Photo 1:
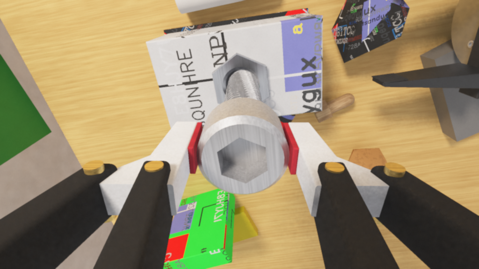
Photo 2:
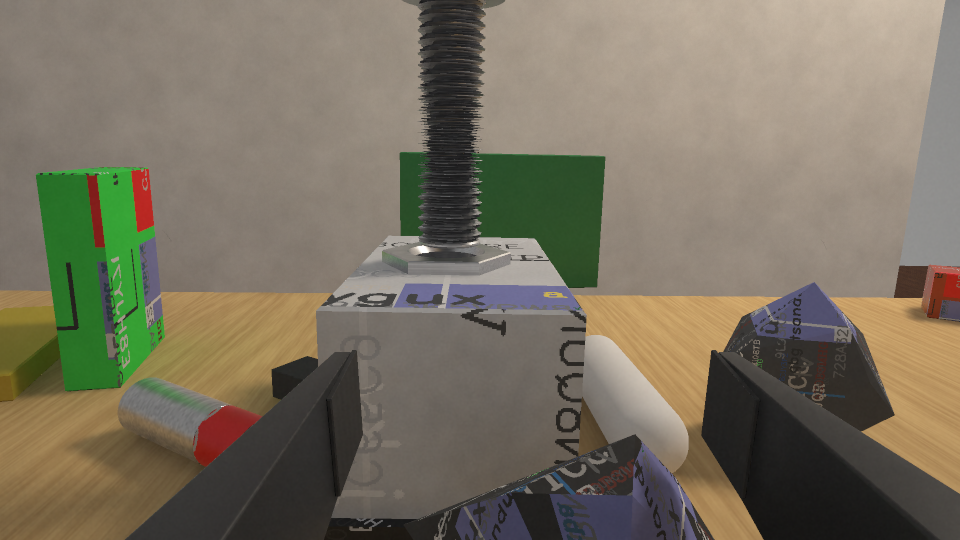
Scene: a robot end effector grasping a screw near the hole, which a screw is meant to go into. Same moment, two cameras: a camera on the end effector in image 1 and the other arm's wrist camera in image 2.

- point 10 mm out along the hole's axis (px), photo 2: (446, 219)
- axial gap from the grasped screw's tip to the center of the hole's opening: 2.6 mm
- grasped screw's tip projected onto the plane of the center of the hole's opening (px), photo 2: (449, 251)
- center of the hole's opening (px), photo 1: (241, 85)
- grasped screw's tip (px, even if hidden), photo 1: (243, 84)
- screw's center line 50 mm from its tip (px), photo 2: (451, 76)
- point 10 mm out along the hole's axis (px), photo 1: (240, 90)

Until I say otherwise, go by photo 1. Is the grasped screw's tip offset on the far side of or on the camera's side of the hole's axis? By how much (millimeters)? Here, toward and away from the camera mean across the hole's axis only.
camera's side, 1.3 mm

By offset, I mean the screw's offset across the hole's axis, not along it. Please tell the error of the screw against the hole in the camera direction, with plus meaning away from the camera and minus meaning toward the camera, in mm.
-1.3 mm
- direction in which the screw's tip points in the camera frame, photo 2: [-0.02, 0.98, 0.21]
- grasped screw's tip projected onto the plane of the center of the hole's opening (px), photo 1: (243, 83)
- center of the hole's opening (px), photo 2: (446, 250)
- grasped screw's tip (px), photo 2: (449, 243)
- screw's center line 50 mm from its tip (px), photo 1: (242, 114)
